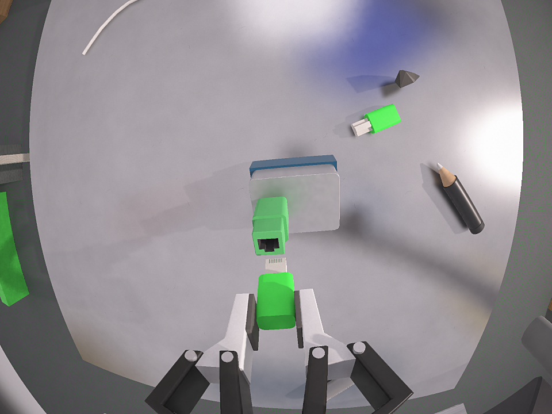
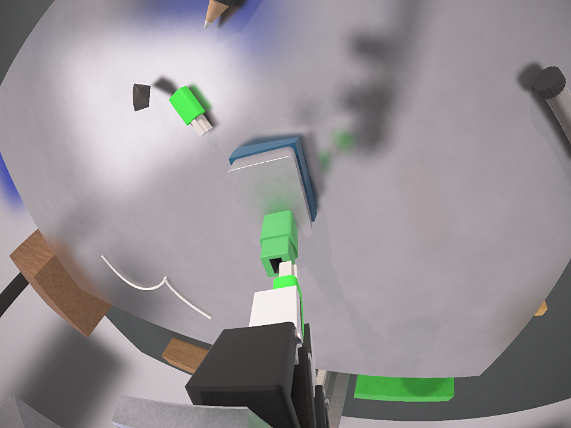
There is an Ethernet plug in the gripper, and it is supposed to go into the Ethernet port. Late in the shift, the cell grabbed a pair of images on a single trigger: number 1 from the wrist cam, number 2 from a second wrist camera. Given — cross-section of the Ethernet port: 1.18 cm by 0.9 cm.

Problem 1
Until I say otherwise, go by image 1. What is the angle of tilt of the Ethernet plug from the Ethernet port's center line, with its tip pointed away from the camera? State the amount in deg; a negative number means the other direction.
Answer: -2

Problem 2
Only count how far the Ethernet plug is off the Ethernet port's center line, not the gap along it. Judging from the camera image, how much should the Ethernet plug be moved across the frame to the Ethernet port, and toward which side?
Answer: 5.8 mm toward the left

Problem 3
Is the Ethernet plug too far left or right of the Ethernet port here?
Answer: right

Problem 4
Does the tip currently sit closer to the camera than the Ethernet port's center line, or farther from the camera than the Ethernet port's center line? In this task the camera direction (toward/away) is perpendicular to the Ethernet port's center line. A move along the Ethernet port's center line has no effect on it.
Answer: Farther

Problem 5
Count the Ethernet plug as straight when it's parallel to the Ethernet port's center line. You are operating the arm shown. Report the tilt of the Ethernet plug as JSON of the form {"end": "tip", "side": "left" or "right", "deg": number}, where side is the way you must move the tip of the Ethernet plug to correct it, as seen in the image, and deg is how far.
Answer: {"end": "tip", "side": "right", "deg": 3}

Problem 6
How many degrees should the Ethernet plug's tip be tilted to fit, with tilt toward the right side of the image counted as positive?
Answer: 3°

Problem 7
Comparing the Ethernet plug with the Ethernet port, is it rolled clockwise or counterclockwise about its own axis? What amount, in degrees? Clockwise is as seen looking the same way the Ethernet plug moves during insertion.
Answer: 0°
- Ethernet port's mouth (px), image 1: [268, 243]
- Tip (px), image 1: [276, 262]
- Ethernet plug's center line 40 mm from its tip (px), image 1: [276, 317]
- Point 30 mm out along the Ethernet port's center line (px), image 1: [263, 277]
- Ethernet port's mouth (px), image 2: [277, 265]
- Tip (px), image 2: [287, 269]
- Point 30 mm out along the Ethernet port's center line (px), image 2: [274, 304]
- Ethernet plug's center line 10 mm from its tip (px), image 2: [287, 281]
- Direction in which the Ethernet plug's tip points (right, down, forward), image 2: [0.00, -0.49, 0.87]
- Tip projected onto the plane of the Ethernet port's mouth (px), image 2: [288, 258]
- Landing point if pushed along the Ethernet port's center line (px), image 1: [276, 253]
